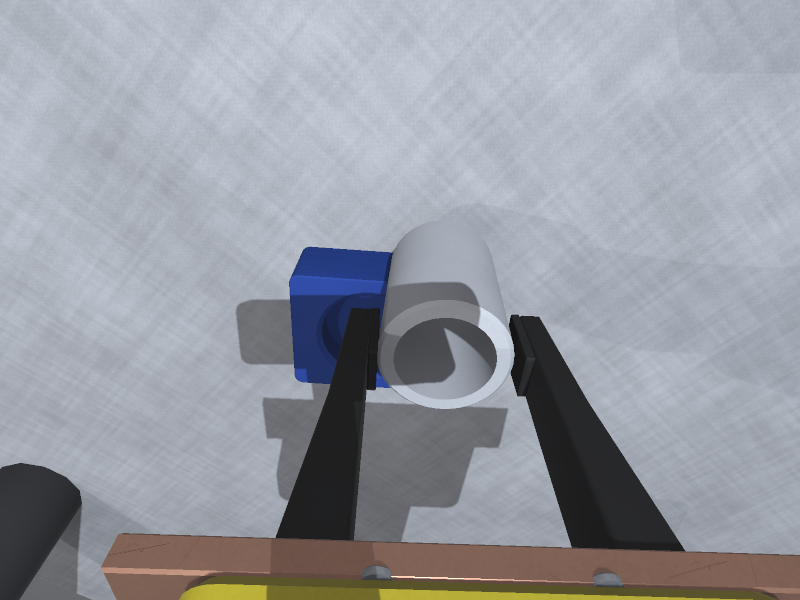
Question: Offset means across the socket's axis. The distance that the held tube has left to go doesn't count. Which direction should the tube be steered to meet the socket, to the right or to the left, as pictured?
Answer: It should be steered to the left.
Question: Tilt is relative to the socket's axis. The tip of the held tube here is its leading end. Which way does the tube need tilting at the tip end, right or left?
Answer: Left
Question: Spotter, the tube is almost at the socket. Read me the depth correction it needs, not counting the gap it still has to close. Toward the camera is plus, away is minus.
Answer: -34.2 mm
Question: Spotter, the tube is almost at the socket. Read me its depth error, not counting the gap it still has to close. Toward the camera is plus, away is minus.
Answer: +34.2 mm
